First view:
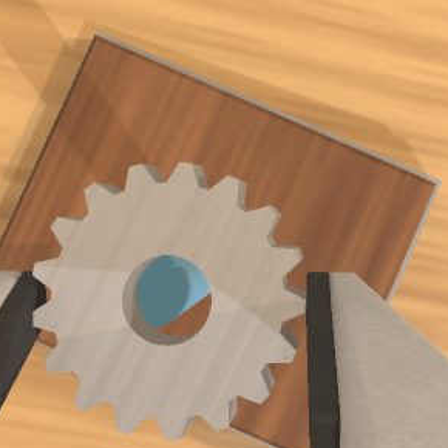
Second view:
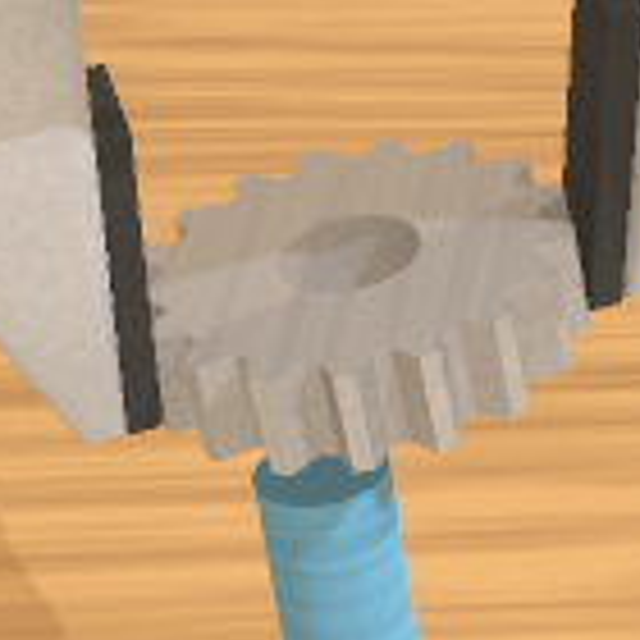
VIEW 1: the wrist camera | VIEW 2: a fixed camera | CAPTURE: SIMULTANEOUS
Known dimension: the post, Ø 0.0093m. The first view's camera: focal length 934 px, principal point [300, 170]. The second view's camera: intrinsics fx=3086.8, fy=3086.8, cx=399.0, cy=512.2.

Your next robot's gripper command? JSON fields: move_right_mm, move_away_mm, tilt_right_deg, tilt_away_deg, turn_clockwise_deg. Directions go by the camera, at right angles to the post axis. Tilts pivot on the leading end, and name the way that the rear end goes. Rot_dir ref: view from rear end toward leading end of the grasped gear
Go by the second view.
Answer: {"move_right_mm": -4.4, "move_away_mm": -0.9, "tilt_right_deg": 3, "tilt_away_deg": 2, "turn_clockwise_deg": 0}
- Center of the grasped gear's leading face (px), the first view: [178, 294]
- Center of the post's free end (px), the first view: [149, 289]
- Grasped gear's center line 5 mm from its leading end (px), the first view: [170, 298]
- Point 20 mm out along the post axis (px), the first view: [119, 301]
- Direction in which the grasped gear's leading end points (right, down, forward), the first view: [0.05, 0.04, 1.00]
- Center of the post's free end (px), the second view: [320, 469]
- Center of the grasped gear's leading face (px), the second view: [368, 344]
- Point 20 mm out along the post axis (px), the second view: [275, 202]
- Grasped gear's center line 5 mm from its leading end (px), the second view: [354, 280]
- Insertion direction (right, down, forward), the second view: [0.13, 0.83, 0.54]
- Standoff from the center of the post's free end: 8.2 mm
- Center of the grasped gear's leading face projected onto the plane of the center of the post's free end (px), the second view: [385, 451]
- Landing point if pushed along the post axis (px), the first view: [186, 289]
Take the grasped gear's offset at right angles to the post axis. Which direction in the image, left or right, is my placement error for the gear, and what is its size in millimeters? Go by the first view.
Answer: Right, 4.5 mm
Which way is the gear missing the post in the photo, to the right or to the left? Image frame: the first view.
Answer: It's missing it to the right.
